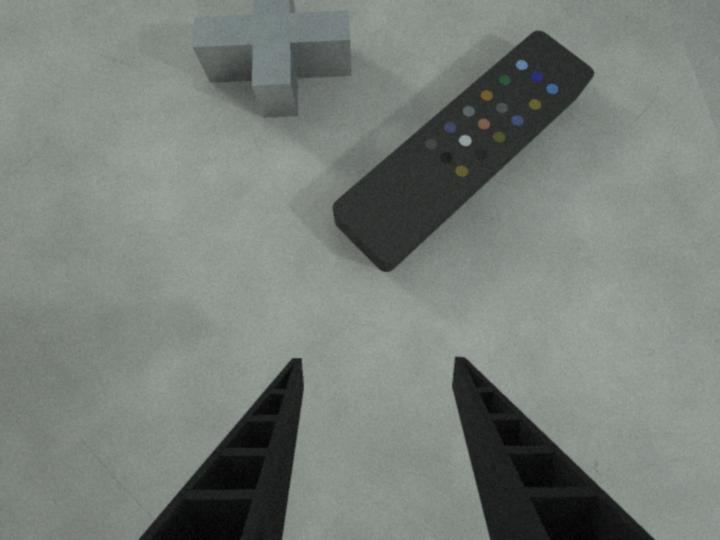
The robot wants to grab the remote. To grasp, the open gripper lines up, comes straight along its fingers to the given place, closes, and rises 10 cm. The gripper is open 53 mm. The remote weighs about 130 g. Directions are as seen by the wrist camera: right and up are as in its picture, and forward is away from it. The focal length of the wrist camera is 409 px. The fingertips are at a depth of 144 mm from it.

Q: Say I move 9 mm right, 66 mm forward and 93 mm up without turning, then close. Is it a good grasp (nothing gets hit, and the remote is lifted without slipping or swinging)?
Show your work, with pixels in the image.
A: Open fingertips: (337, 160) and (441, 159)
Their height above the table: 40 mm
Way in: clear.
Between the pads: nothing. They close 22 mm short of it.
Answer: No

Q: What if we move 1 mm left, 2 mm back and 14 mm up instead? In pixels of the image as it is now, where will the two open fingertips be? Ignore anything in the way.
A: (298, 335) and (450, 334)

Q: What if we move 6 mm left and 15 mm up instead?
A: (285, 331) and (435, 330)
